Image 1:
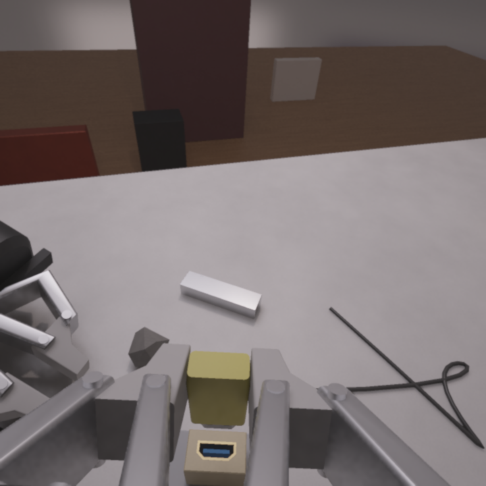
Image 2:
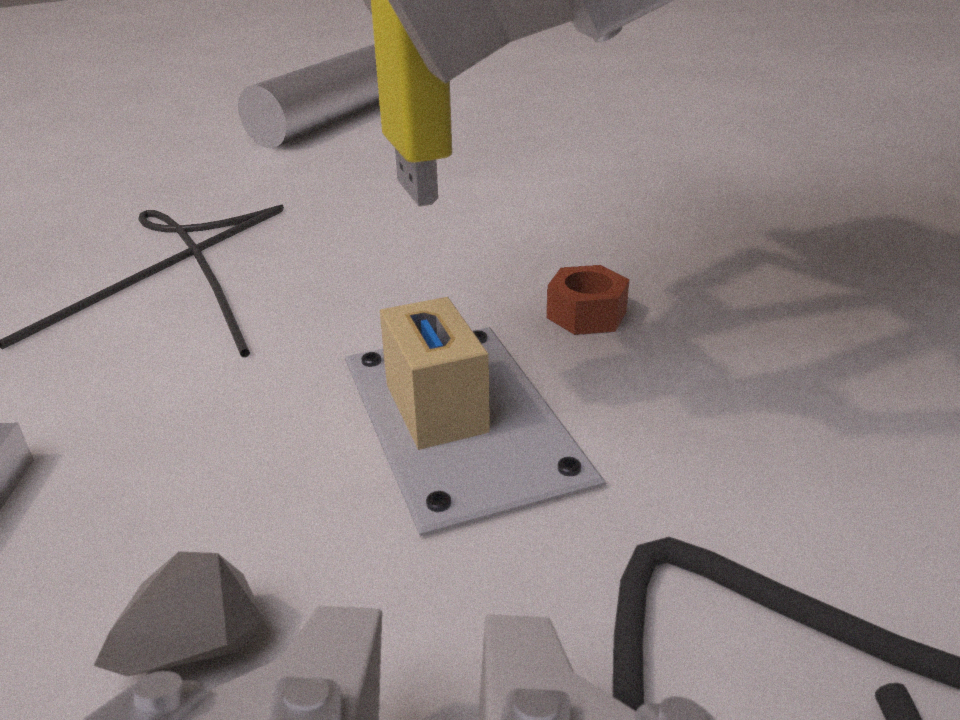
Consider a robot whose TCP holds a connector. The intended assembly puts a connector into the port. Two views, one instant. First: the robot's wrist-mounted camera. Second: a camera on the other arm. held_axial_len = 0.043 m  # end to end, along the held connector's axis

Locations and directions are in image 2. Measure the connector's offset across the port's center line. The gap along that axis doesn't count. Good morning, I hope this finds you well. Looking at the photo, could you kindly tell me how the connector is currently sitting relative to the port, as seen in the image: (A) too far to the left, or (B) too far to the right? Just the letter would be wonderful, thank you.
A

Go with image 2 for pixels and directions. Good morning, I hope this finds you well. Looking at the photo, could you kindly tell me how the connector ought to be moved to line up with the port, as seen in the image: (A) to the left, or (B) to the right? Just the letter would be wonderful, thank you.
B

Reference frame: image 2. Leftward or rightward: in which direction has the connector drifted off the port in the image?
Leftward
